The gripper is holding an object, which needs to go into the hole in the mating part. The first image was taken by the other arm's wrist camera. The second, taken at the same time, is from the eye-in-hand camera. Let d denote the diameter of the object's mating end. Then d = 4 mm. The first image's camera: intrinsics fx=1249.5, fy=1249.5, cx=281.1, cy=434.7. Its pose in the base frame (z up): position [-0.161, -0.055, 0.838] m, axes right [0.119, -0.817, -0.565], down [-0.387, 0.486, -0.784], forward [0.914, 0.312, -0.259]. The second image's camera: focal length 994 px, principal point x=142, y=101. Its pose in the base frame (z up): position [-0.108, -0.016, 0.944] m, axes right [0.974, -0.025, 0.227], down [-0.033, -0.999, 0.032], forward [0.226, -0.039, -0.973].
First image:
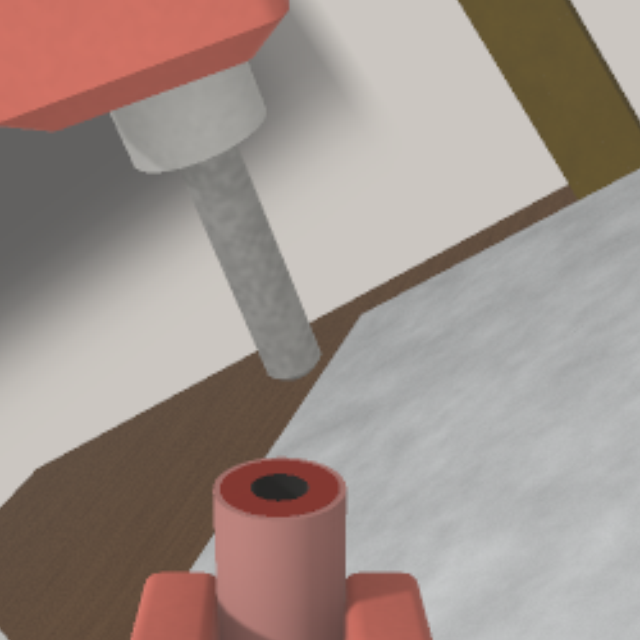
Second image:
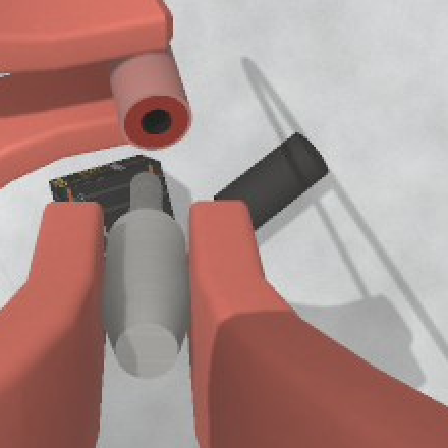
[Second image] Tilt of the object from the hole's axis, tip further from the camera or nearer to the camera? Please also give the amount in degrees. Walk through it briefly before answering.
If it were straight, the object would be seen about 42° from end-on
It's seen about 22° from end-on
Its back end leans 42 - 22 = 20° nearer to the camera, so its tip points further from the camera
Answer: further, 20 deg

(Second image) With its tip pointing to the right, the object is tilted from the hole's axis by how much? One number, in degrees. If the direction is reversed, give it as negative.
4

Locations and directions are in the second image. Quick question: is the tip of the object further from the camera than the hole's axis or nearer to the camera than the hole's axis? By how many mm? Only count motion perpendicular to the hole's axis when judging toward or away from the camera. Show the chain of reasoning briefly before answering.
The second image: tip at x=146, y=184, hole at x=156, y=121
The first image: tip at x=296, y=368, hole at x=279, y=487
Let g be the gap along the axis, d the offset away from the second image's camera, and s the offset to the right in the second image
s ≈ -3.4 mm
In the second image it looks 7.5 mm out along the axis: 0.63 g + 0.78 d + 0.02 s = 7.5
In the first image it looks 8.3 mm out along the axis: 0.88 g + 0.08 d + 0.46 s = 8.3
Solving: g = 11.1 mm, d = 0.7 mm
Answer: further, 0.7 mm

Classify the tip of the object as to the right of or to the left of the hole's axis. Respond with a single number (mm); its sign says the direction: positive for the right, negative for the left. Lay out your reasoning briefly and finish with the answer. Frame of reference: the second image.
Tip at x=146, y=184, hole at x=156, y=121
Gap along the axis ≈ 11.1 mm
Pushed straight in, it lands at x=133, y=131
Its miss has a component of 24.6 px to the left
Scale that way ≈ 7.22 px/mm
Offset = 24.6 / 7.22 = 3.4 mm
Answer: -3.4
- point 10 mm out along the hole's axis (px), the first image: x=278, y=365
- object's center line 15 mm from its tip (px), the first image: x=217, y=178
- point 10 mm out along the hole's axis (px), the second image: x=169, y=168
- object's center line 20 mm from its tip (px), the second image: x=146, y=252
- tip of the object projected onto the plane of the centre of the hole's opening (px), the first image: x=297, y=508

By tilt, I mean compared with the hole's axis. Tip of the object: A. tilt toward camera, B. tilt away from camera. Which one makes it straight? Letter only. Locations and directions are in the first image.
A

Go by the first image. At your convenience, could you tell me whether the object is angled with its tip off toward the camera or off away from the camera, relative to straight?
Away
